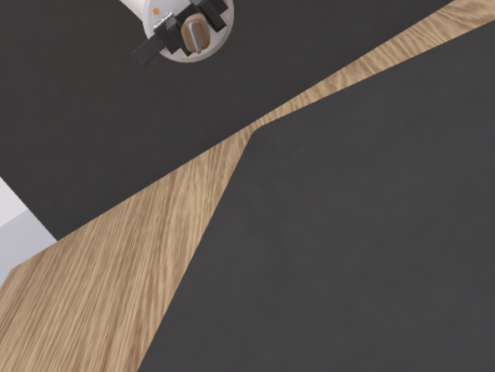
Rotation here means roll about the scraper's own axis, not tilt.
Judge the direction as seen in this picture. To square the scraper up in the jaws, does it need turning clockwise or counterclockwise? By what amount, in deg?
19° counterclockwise
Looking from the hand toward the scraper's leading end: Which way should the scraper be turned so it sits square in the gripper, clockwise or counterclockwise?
clockwise
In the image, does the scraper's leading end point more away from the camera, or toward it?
toward
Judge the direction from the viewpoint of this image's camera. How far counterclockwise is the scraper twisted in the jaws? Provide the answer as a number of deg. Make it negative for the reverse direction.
-19
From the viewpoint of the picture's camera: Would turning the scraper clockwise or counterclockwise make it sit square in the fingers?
counterclockwise
